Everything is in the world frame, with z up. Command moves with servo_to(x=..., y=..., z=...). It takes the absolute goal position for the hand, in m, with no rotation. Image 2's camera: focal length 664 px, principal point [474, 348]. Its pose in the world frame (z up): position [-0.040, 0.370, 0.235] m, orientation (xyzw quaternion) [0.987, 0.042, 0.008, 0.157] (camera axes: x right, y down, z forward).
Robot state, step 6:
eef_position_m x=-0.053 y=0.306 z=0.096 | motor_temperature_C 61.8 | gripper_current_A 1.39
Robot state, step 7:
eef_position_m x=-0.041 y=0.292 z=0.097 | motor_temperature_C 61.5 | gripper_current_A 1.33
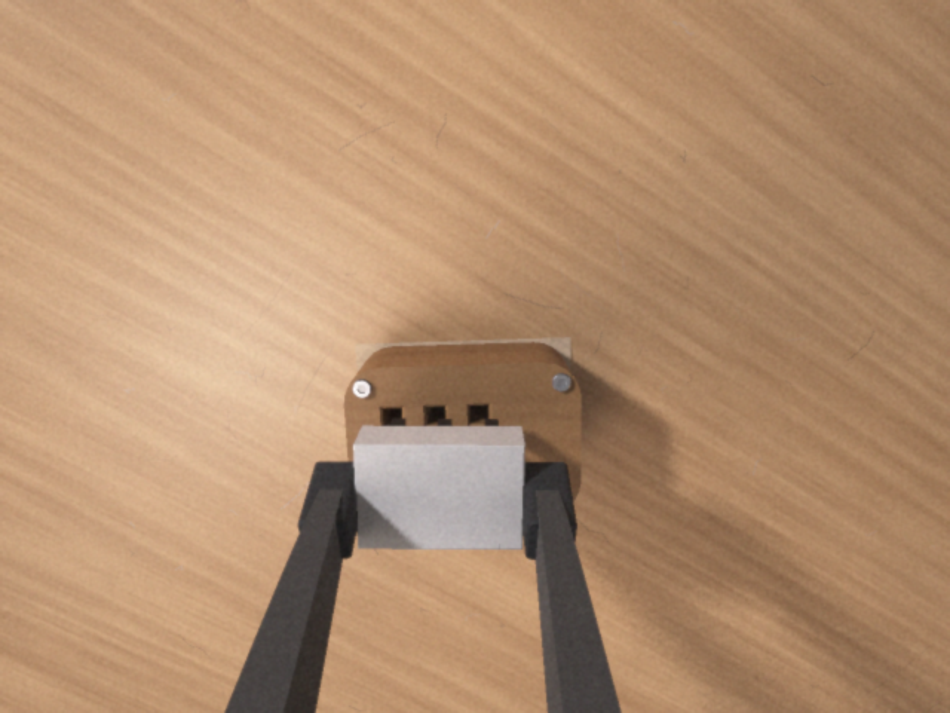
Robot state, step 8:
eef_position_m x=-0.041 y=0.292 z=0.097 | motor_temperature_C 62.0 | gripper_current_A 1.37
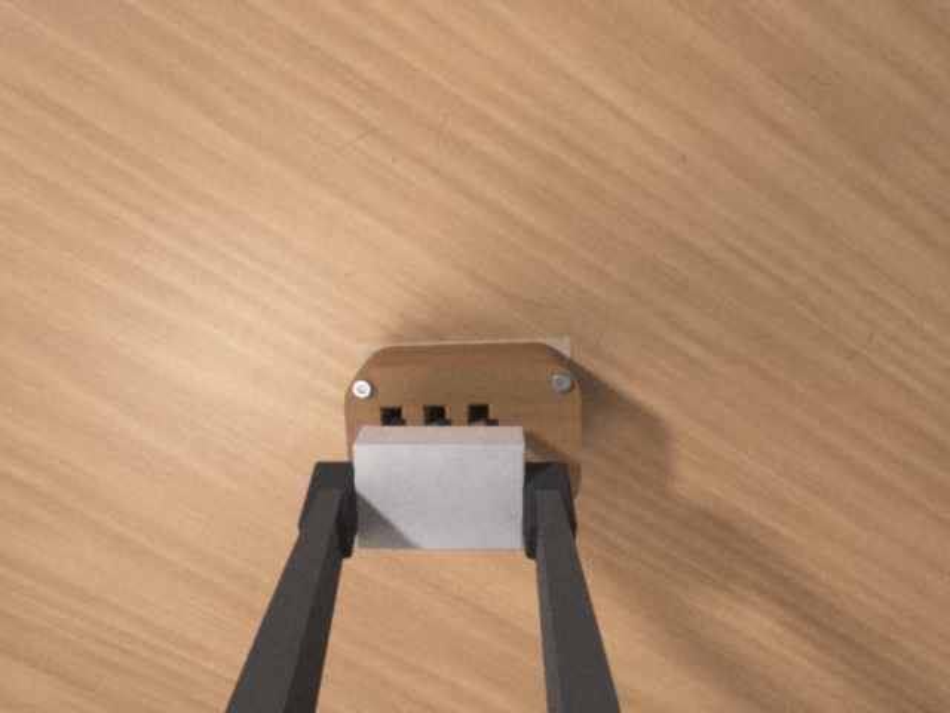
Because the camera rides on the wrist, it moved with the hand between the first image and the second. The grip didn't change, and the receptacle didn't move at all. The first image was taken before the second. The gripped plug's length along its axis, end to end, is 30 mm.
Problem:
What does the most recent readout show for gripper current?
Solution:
1.37 A
